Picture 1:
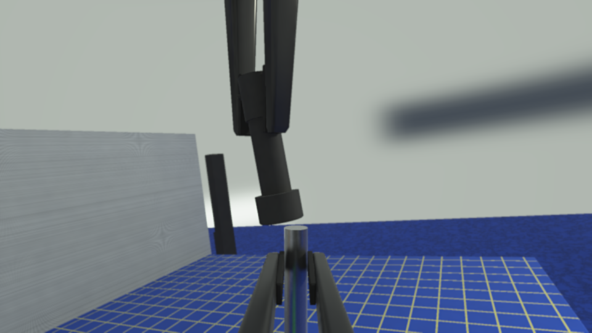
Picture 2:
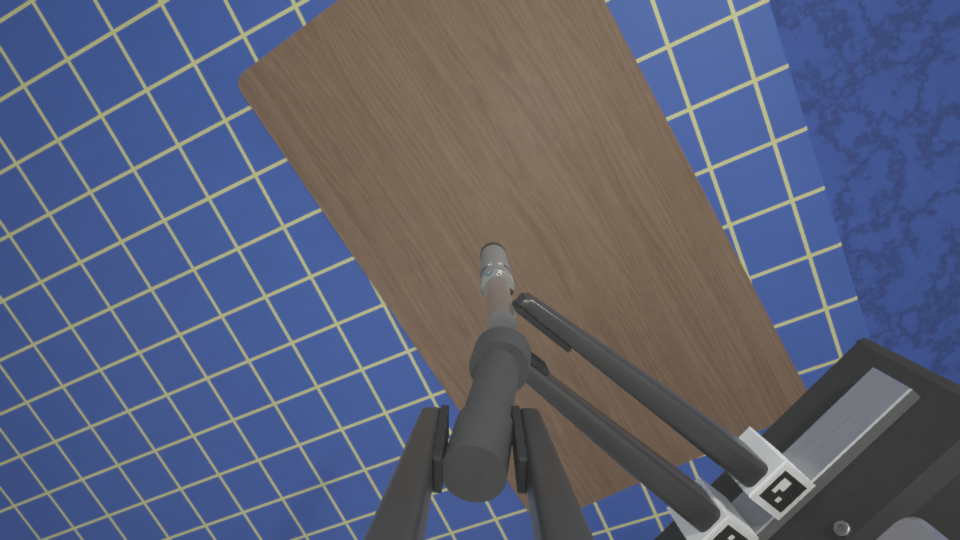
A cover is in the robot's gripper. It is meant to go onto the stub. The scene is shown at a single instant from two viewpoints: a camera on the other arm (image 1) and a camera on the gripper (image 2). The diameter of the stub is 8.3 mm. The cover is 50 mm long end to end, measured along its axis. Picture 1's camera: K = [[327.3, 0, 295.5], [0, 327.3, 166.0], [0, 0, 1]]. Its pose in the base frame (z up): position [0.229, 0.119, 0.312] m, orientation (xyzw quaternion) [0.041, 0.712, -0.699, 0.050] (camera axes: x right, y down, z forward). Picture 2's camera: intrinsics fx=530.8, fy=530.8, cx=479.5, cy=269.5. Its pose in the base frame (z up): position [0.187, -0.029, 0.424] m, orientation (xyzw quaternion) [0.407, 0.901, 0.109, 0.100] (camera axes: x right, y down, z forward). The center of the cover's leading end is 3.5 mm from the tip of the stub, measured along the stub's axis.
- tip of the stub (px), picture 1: [296, 227]
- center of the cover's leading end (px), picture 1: [281, 220]
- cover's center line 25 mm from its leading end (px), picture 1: [268, 148]
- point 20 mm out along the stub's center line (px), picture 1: [296, 171]
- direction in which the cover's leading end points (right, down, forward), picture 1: [0.18, 0.98, -0.01]
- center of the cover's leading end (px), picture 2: [502, 352]
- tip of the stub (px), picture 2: [502, 325]
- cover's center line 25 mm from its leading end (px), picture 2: [490, 401]
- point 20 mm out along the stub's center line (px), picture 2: [505, 349]
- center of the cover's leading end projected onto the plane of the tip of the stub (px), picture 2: [502, 347]
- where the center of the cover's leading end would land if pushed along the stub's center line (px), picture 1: [281, 230]

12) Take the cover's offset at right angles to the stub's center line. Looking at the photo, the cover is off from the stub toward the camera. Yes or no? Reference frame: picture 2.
No

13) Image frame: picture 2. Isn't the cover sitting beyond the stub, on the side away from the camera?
Yes

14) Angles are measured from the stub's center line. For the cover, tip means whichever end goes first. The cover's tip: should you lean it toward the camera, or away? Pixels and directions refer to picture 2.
away

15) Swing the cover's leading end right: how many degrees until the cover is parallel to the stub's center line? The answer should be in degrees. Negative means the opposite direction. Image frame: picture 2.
-9

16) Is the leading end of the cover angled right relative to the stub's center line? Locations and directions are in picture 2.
yes

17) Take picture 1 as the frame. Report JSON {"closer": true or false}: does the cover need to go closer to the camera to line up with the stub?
{"closer": false}

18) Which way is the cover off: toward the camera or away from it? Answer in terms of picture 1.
Toward the camera, 4.2 mm.

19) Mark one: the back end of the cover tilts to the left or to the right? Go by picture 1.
left

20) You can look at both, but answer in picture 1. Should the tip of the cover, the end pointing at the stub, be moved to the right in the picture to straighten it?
No
